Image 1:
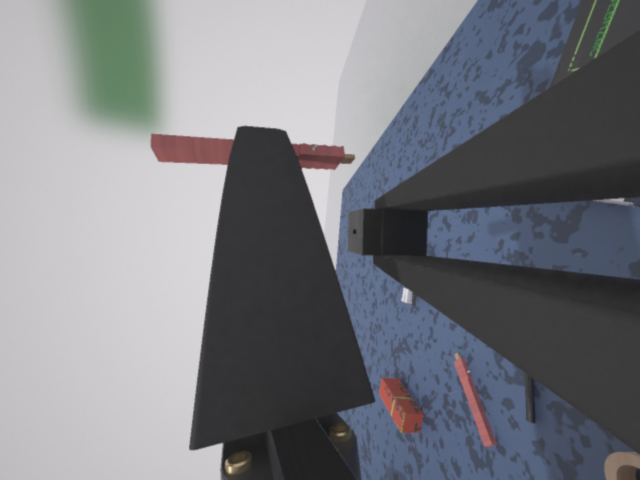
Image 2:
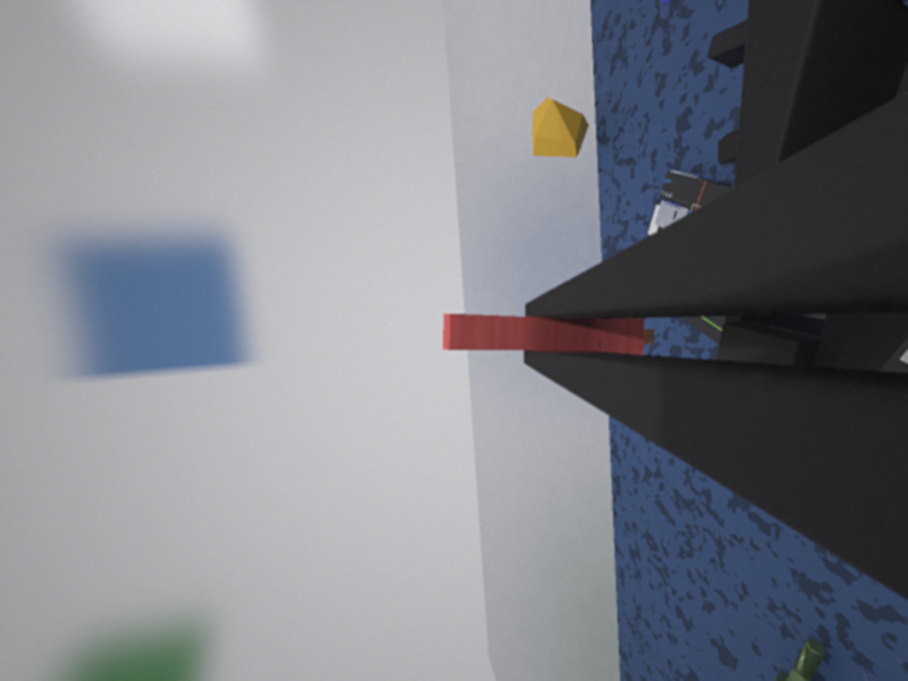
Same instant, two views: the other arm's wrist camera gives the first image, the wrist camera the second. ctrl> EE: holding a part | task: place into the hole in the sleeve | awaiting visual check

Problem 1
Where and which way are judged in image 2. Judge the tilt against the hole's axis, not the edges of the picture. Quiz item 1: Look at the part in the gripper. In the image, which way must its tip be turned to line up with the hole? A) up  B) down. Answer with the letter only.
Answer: A
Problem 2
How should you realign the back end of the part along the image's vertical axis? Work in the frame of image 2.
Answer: Tilt it down
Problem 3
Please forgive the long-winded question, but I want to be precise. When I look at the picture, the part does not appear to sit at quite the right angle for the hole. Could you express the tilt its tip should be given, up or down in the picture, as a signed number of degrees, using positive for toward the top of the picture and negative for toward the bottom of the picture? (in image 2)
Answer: +7°
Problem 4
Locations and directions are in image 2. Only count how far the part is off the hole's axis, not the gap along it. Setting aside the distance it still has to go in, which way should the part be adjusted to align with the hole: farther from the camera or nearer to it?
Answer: Nearer
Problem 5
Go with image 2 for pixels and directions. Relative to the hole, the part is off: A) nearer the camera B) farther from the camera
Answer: B
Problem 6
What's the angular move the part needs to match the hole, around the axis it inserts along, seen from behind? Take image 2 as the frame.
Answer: 15 degrees clockwise
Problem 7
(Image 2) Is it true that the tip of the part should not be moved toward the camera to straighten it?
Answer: No
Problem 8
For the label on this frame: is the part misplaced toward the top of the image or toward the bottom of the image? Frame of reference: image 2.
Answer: Top
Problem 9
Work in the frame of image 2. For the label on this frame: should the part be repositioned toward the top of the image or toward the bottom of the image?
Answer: Bottom
